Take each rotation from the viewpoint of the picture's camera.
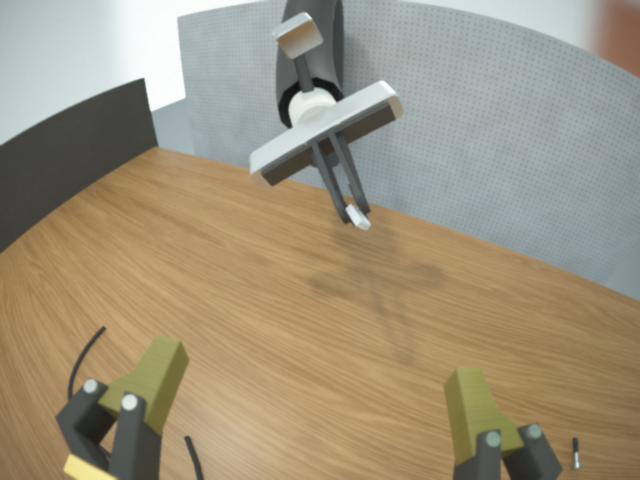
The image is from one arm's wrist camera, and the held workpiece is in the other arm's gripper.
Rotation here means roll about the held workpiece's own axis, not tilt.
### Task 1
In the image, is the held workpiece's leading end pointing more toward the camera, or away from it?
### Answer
toward
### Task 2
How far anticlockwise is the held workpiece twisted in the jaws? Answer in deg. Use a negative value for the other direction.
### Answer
17.1
